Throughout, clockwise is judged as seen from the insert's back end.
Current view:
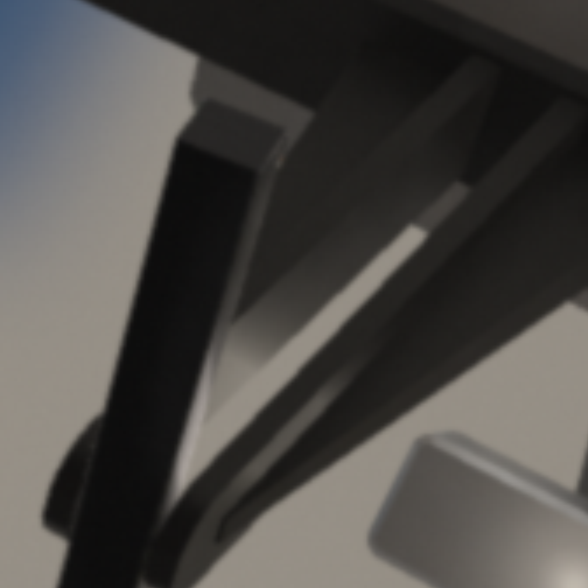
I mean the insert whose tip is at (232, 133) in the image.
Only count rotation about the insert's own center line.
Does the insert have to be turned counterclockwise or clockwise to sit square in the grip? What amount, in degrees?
counterclockwise, 9°
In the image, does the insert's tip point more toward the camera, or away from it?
toward
